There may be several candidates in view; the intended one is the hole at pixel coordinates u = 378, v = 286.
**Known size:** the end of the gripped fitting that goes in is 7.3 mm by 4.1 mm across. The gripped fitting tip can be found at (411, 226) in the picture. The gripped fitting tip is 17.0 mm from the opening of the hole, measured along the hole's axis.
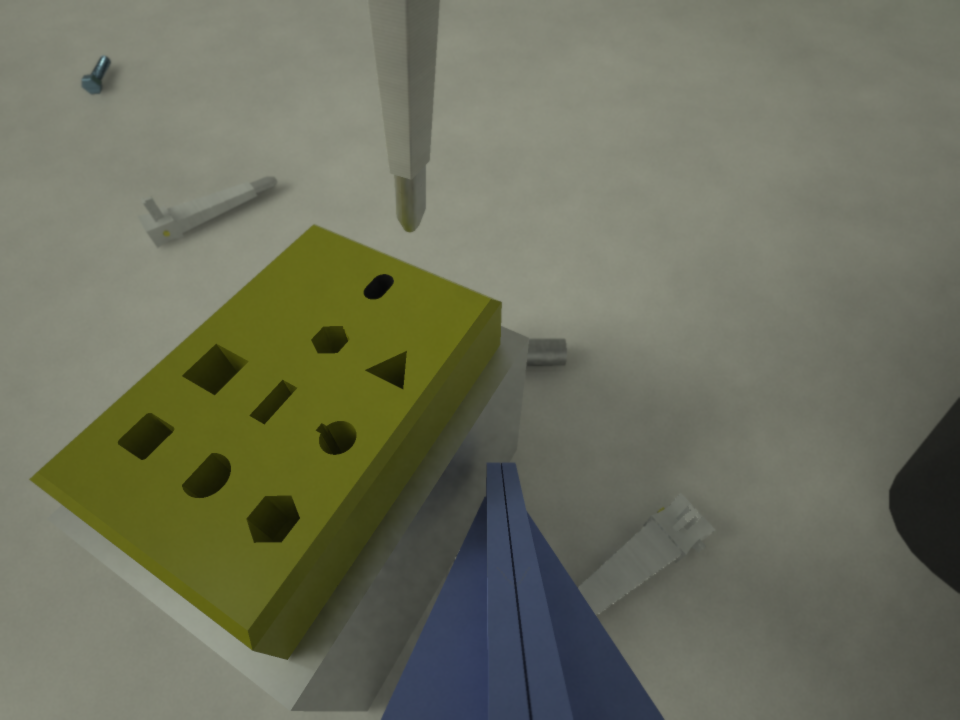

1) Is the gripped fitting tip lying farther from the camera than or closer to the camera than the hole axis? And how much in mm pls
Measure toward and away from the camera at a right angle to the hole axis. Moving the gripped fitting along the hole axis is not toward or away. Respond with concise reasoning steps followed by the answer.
Tip at (411, 226), hole at (378, 286)
Gap along the axis ≈ 17.0 mm
Pushed straight in, it lands at (421, 287)
Its miss has a component of 8.1 px closer to the camera
Scale that way ≈ 3.32 px/mm
Offset = 8.1 / 3.32 = 2.4 mm
Answer: 2.4 mm closer

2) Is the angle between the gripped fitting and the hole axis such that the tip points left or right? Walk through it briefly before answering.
Tip at (411, 226)
30 mm back along its center line: (406, 55)
If it were straight, that would be at (386, 62)
The difference has a component of 22.6 px right
At about 6.86 px/mm, that's 22.6 / 6.86 = 3.3 mm
Its tail end leans asin(3.3 / 30) = 6° that way, so its tip points left
Answer: left

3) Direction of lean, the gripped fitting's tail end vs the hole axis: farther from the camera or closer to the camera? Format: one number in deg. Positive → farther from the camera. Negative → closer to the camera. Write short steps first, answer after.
If it were straight, the gripped fitting would be seen about 50° from end-on
It's seen about 55° from end-on
Its tail end leans 55 - 50 = 5° farther from the camera, so its tip points closer to the camera
Answer: 5

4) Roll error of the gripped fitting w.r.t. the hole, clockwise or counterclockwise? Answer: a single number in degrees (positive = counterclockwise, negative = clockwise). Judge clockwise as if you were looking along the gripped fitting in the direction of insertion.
8

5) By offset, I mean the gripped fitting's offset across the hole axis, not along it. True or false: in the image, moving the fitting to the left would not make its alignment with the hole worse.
True

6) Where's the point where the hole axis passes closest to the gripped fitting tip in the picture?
(363, 226)
